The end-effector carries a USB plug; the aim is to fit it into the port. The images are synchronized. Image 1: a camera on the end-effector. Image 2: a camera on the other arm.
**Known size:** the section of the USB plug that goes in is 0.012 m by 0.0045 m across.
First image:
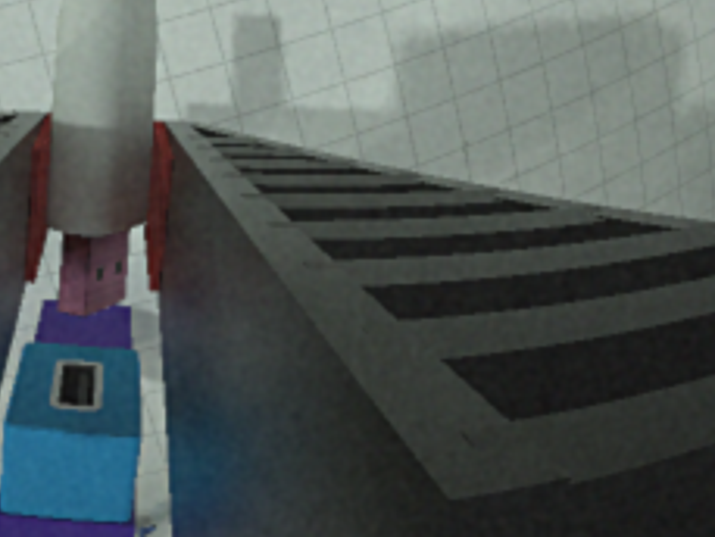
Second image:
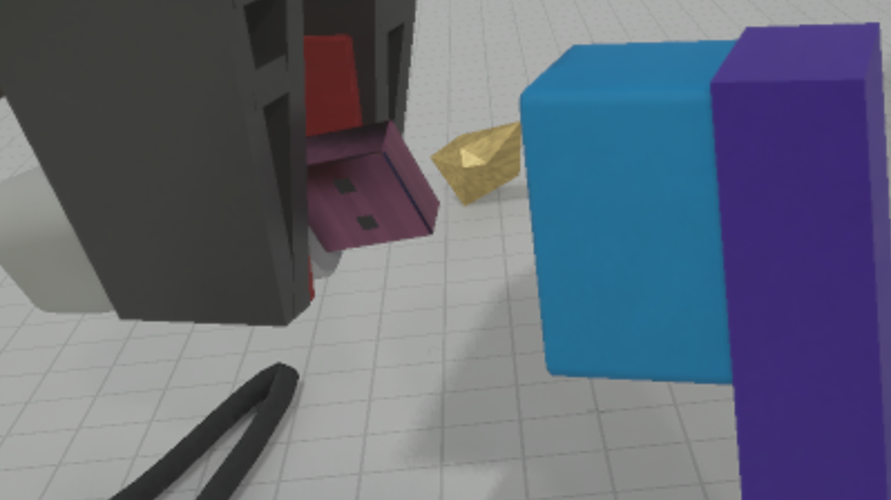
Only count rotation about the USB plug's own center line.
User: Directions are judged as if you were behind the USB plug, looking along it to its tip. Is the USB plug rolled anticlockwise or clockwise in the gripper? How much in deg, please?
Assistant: clockwise, 28°
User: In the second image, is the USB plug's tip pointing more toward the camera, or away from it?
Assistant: toward
